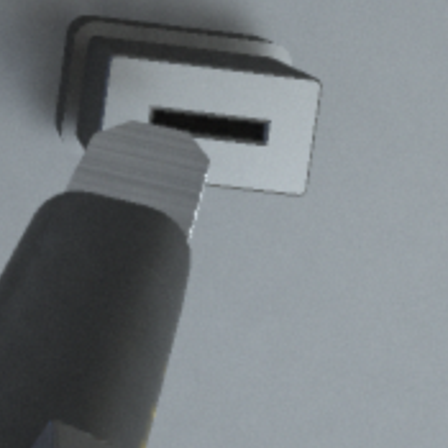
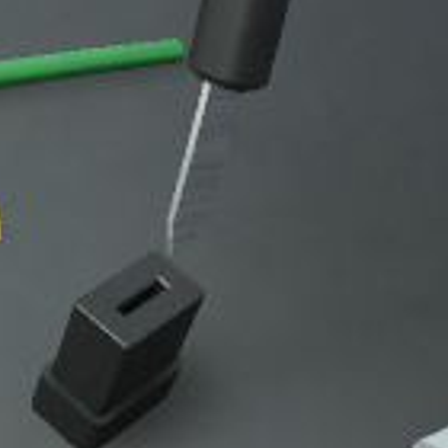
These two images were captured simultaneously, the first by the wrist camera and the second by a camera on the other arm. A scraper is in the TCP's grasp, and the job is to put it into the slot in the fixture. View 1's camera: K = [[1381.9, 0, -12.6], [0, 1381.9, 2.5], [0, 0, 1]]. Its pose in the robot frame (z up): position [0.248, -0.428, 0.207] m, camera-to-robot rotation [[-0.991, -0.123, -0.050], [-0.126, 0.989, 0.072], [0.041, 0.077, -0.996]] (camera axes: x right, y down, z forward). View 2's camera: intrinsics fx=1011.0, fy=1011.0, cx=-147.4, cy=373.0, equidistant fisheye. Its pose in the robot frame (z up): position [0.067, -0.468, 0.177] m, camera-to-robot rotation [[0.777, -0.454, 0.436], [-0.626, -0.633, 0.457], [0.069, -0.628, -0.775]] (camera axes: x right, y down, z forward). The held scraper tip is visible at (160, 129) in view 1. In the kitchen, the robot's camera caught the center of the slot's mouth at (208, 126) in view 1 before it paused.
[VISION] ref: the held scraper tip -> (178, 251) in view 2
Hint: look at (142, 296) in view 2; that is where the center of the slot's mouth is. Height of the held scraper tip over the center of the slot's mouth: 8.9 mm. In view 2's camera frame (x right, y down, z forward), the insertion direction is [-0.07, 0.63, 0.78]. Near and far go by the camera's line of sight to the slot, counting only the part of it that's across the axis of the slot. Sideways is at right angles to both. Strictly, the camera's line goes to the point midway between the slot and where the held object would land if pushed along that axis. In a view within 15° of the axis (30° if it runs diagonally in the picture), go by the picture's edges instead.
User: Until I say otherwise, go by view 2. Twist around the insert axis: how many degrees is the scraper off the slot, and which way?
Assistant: 2°, clockwise
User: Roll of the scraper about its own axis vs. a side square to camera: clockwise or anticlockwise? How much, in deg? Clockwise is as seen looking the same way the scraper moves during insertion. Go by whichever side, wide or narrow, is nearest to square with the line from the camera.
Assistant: Clockwise, 28°
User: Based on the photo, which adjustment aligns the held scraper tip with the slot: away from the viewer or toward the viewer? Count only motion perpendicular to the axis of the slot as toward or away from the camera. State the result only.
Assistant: Toward
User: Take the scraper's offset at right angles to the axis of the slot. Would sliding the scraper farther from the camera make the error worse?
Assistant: Yes
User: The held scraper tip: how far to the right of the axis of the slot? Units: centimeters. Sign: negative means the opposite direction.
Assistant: +0.34
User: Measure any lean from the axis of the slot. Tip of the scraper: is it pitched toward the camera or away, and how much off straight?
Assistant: Toward, 19°
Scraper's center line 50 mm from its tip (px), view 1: (82, 324)
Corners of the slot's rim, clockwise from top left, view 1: (153, 109), (266, 123), (263, 142), (151, 128)
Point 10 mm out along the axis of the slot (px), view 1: (225, 139)
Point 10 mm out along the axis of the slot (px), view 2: (156, 262)
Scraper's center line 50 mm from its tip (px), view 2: (241, 16)
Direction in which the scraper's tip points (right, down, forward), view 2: [-0.14, 0.85, 0.52]
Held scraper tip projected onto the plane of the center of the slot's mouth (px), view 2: (165, 281)
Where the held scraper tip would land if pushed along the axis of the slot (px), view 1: (148, 117)
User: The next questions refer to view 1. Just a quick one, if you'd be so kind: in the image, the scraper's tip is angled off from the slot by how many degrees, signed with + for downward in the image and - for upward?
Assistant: -10°
